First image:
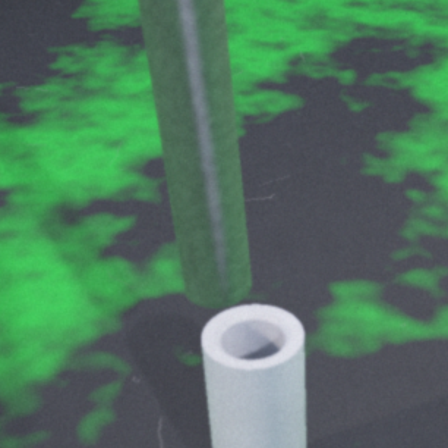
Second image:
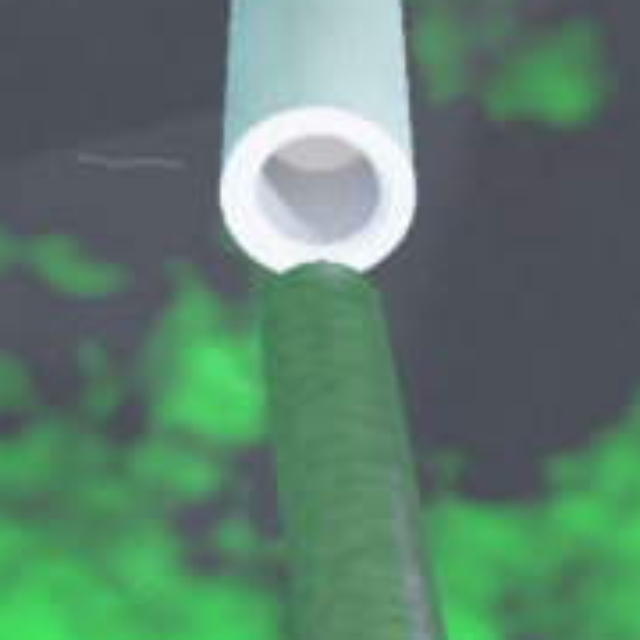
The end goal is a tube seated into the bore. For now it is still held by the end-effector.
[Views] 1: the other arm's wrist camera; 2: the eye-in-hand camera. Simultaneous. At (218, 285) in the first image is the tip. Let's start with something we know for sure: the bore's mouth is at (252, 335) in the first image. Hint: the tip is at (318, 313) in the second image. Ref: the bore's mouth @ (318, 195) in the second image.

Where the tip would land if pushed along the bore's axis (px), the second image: (318, 246)
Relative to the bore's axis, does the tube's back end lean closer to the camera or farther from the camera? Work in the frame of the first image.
Closer
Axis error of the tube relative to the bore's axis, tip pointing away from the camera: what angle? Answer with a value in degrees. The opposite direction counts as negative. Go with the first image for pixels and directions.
5
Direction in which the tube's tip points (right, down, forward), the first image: [0.04, 0.73, 0.68]
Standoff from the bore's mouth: 10 mm
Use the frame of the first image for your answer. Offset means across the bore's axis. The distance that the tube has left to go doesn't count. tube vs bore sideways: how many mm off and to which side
5 mm, left
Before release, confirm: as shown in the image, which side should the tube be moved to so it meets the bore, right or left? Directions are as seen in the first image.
Right
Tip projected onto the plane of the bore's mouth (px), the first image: (222, 340)
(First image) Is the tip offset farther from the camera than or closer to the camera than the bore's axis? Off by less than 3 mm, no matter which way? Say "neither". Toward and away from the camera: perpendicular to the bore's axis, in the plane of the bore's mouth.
neither
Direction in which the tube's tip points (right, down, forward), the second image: [-0.14, -0.66, 0.73]
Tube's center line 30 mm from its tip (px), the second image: (359, 559)
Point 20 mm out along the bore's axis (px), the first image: (246, 224)
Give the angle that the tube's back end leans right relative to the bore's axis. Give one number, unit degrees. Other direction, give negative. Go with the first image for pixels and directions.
-2
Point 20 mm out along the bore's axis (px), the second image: (319, 329)
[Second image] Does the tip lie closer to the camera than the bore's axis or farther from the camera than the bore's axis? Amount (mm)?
Farther, 5 mm
